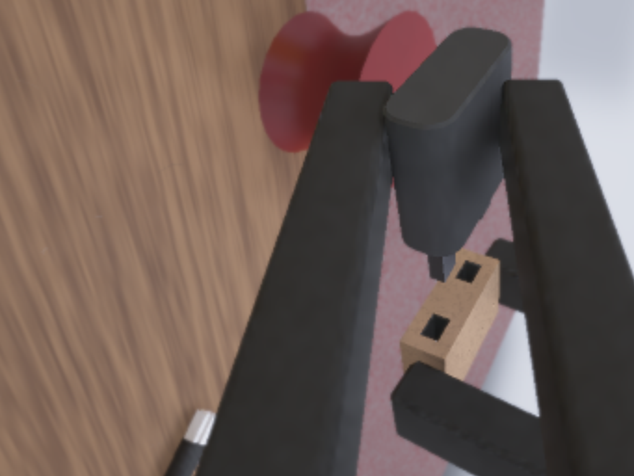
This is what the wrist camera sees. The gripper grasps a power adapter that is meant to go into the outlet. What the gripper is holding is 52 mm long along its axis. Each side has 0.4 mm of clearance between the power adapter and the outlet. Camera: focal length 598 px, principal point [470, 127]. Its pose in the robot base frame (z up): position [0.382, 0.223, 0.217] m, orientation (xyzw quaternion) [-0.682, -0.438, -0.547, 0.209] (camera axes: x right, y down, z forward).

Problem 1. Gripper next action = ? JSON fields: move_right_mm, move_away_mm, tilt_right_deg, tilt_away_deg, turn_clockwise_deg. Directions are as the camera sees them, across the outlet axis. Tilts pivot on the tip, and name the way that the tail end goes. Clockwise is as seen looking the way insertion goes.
{"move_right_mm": -3.1, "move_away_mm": 5.3, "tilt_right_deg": 1, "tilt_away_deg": 4, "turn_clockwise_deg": 0}
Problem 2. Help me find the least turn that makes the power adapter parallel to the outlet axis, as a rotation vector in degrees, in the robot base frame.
[0, 0, -4]
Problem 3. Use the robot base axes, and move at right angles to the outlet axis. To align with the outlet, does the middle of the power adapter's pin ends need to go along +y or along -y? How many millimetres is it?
+y, 3.5 mm
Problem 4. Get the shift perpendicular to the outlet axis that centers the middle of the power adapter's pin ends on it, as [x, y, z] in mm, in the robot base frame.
[0.0, 3.5, -5.0]
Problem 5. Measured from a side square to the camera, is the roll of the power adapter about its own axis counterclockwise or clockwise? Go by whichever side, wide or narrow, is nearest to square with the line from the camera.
Clockwise
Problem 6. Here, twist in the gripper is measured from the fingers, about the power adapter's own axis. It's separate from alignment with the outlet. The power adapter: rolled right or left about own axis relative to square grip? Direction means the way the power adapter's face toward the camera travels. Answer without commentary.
Left
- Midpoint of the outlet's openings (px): [452, 298]
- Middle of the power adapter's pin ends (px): [462, 240]
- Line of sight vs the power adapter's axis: 41.5°
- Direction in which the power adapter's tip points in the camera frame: [0.03, 0.79, 0.62]
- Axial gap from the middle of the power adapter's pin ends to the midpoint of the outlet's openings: 28.5 mm
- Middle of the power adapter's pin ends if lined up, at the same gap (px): [449, 226]
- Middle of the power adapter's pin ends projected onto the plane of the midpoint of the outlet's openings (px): [464, 312]
